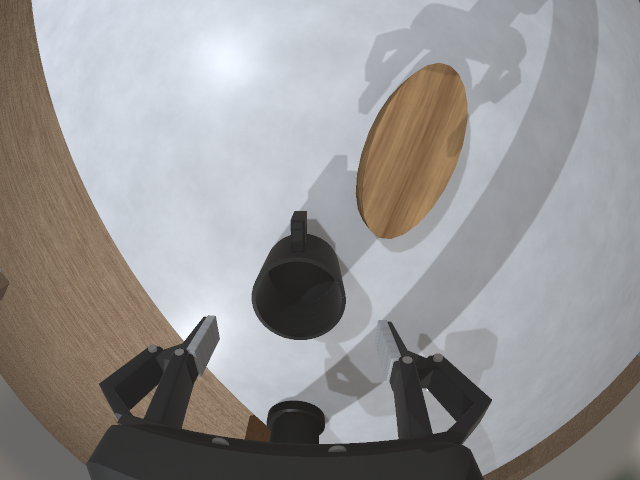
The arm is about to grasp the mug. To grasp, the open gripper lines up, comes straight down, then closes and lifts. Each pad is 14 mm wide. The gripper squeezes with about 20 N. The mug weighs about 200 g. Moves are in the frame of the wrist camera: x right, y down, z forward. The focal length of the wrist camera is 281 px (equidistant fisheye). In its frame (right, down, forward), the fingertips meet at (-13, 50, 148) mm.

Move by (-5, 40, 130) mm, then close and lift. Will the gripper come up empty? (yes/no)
yes

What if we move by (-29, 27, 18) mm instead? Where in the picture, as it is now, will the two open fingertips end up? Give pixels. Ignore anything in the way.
(192, 353) and (324, 362)

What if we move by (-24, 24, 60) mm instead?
(218, 332) and (329, 337)

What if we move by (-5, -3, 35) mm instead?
(228, 307) and (358, 310)

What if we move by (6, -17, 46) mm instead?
(246, 286) and (372, 288)
